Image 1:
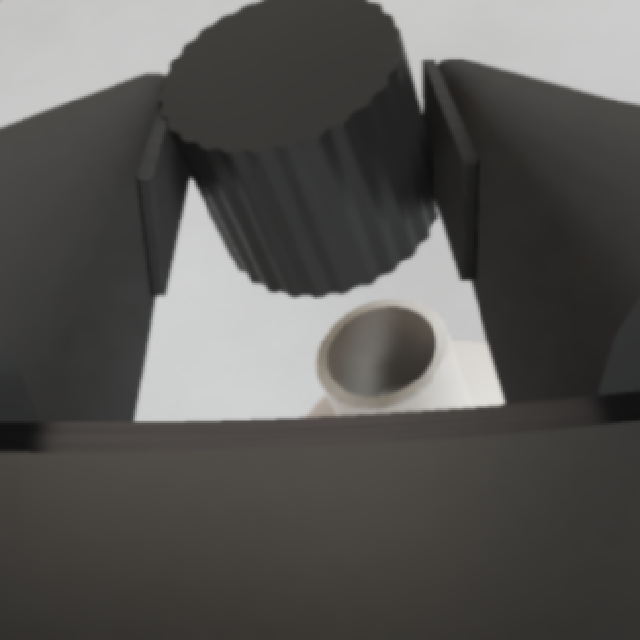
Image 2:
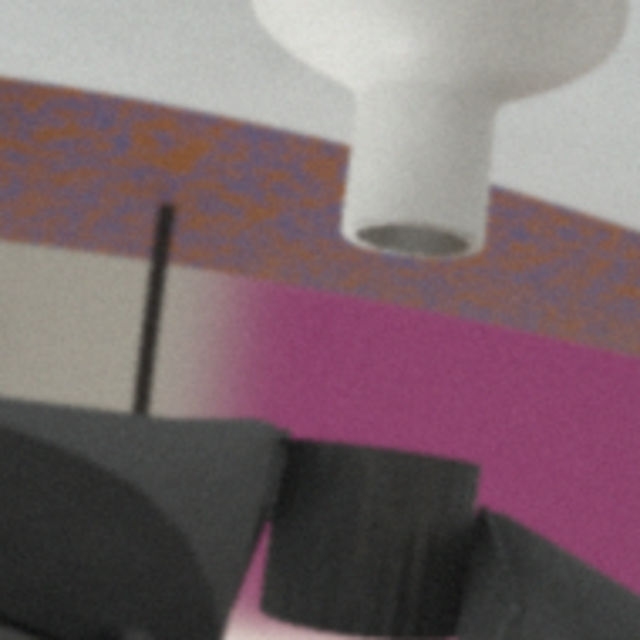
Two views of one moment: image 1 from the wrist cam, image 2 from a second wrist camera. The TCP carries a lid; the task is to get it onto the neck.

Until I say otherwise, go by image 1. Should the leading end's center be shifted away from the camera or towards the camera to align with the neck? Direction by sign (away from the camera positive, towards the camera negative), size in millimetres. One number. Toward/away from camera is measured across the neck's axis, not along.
0.7

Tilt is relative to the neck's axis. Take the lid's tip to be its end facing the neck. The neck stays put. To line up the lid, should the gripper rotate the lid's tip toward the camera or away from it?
Rotate the tip 2° toward the camera.

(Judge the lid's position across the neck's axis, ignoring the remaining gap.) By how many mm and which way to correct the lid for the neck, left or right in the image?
0.8 mm left
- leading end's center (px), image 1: [331, 209]
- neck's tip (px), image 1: [381, 350]
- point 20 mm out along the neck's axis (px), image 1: [331, 229]
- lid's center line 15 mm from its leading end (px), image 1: [288, 92]
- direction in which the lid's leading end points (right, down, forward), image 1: [0.26, 0.73, 0.63]
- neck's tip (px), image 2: [412, 240]
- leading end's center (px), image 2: [381, 451]
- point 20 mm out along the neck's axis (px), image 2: [392, 424]
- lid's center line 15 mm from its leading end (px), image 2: [362, 592]
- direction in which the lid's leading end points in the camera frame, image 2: [0.13, -0.99, -0.02]
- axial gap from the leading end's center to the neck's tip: 23.0 mm
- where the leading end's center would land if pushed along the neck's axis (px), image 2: [405, 238]
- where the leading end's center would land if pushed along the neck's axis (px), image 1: [389, 352]

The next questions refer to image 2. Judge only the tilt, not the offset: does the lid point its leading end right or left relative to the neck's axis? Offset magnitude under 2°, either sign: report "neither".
neither

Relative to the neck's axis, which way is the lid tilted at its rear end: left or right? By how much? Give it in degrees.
left, 1°
